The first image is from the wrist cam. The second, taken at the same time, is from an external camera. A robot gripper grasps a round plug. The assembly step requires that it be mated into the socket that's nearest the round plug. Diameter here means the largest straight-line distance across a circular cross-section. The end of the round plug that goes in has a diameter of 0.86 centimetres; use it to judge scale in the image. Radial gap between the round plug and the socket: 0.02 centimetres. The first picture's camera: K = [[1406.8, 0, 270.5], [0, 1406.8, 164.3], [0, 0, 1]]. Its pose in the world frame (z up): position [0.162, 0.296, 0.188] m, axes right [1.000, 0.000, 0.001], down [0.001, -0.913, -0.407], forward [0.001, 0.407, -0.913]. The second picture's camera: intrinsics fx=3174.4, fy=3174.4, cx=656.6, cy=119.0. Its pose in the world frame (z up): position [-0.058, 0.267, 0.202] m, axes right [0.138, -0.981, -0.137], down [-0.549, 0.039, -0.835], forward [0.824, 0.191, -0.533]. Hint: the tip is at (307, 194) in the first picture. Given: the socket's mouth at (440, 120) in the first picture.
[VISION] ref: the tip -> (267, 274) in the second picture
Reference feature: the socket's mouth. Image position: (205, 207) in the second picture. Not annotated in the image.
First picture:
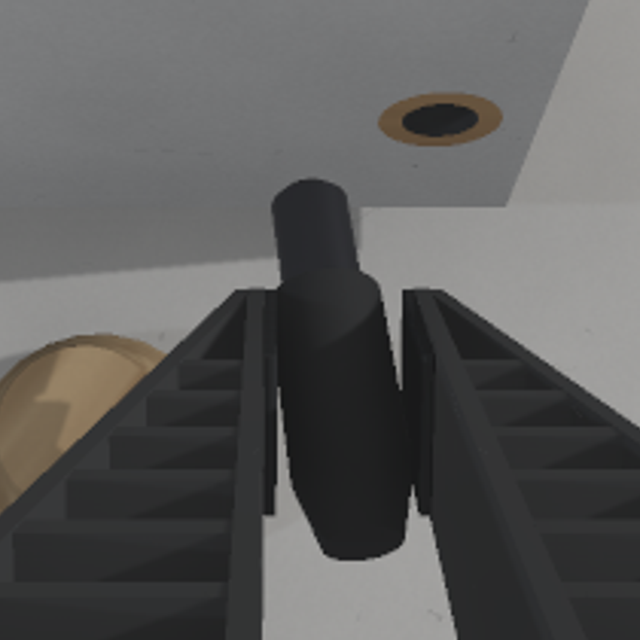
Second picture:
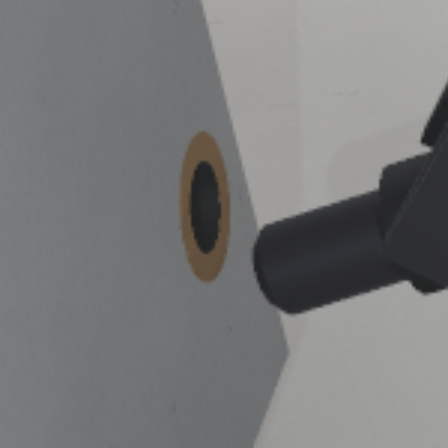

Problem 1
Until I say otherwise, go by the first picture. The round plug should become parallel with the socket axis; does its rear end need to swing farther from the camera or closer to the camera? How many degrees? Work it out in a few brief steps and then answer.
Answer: If it were straight, the round plug would be seen about 67° from end-on
It's seen about 54° from end-on
Its rear end leans 67 - 54 = 13° closer to the camera, so its tip points farther from the camera
=> 13° farther

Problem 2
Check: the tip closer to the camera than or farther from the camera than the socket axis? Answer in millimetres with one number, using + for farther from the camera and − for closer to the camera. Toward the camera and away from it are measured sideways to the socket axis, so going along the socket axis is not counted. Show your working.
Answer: The first picture: tip at (307, 194), socket at (440, 120)
The second picture: tip at (267, 274), socket at (205, 207)
Let g be the gap along the axis, d the offset away from the first picture's camera, and s the offset to the right in the first picture
s ≈ -15.5 mm
In the first picture it looks 7.5 mm out along the axis: 0.9 g + 0.43 d + 0.02 s = 7.5
In the second picture it looks 6.3 mm across the axis (down is positive): 0.78 d - 0.63 s = 6.3
Solving: g = 10.8 mm, d = -4.4 mm
=> -4.4
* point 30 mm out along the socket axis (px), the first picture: (453, 368)
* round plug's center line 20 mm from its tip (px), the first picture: (332, 348)
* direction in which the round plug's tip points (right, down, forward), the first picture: [-0.11, -0.79, 0.61]
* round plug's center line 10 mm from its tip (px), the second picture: (367, 242)
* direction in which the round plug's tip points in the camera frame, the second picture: [-0.93, 0.29, 0.22]
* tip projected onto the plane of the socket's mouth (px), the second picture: (153, 277)
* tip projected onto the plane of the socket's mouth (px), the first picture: (306, 108)

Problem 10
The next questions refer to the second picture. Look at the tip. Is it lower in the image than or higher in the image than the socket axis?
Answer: lower

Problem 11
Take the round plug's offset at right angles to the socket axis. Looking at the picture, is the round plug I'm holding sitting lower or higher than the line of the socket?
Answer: lower
